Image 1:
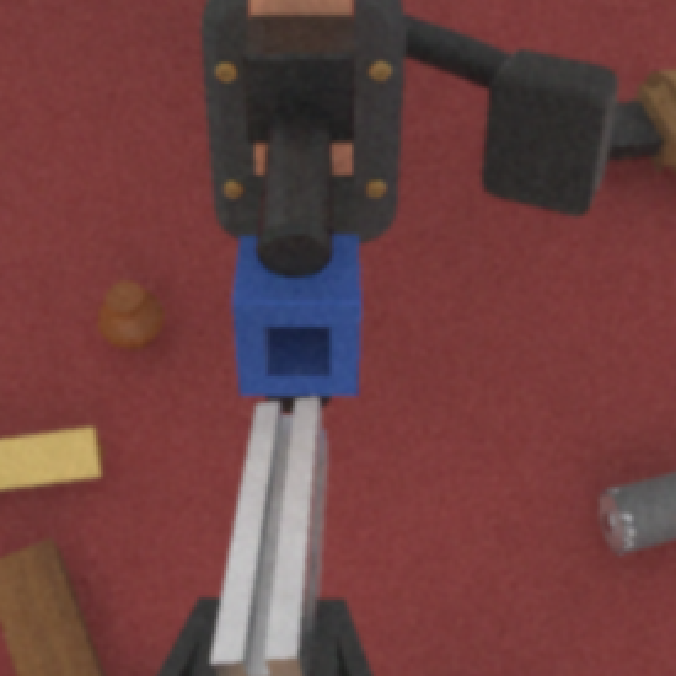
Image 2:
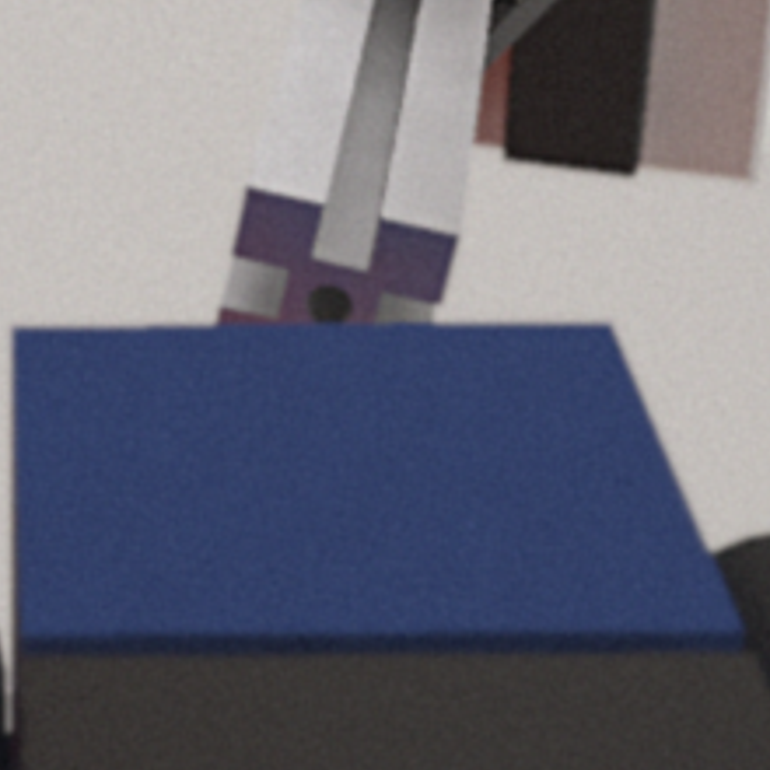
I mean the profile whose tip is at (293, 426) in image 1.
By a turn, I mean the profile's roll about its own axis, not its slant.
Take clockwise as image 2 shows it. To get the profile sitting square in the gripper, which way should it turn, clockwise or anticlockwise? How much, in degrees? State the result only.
9° anticlockwise
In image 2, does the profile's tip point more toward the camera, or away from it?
Toward
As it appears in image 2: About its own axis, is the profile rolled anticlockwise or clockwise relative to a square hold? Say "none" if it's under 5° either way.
Clockwise
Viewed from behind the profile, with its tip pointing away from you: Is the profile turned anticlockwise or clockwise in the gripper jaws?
Anticlockwise
